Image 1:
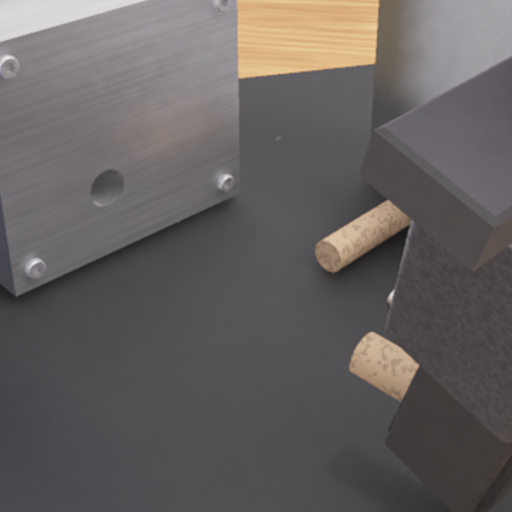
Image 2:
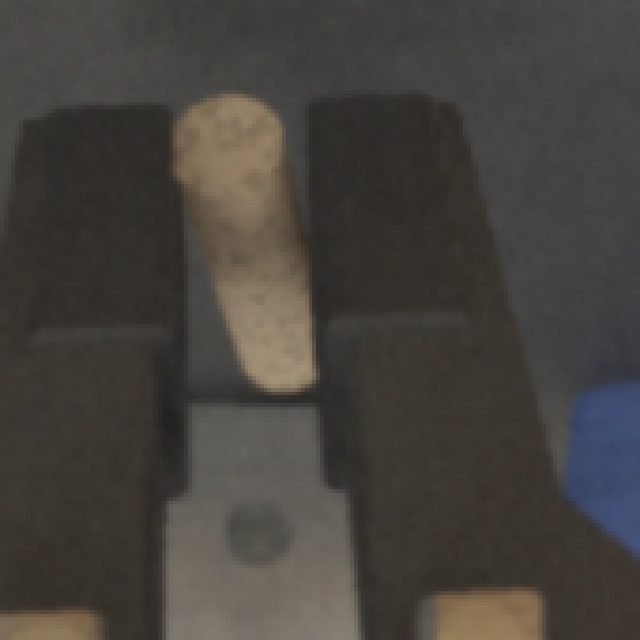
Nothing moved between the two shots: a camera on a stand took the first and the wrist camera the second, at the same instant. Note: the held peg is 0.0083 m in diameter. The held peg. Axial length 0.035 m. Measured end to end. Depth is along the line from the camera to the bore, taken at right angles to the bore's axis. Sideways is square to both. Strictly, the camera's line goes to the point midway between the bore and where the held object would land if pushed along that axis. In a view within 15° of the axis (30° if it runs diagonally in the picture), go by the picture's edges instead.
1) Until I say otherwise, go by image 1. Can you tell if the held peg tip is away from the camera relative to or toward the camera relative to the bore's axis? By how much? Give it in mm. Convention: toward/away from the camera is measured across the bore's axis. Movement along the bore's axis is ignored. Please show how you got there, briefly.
Image 1: tip at (362,352), bore at (107,187)
Image 2: tip at (285,347), bore at (258,532)
Let g be the gap along the axis, d the offset away from image 1's camera, and s the offset downward in image 1
s ≈ 0.6 mm
In image 1 it looks 55.1 mm out along the axis: 0.68 g + 0.73 d = 55.1
In image 2 it looks 2.7 mm across the axis (right is positive): -0.67 d + 0.75 s = 2.7
Solving: g = 84.6 mm, d = -3.4 mm
So: toward, 3.4 mm
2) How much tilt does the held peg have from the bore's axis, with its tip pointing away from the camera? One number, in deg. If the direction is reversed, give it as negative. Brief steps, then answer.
If it were straight, the held peg would be seen about 60° from end-on
It's seen about 70° from end-on
Its tail end leans 70 - 60 = 10° away from the camera, so its tip points toward the camera
So: -10
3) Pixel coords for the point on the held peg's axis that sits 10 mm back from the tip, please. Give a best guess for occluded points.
(408,379)
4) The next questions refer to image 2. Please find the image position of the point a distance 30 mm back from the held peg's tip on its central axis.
(235,177)
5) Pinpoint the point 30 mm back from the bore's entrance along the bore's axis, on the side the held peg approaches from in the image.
(258,477)
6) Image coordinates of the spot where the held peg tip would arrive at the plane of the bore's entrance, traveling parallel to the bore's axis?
(278,546)
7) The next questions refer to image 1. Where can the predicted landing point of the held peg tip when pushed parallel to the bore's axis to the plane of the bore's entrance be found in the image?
(97,184)
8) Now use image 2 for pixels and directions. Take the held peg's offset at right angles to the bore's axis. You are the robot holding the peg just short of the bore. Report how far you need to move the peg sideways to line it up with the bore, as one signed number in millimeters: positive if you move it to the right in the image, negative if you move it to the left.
-2.7 mm
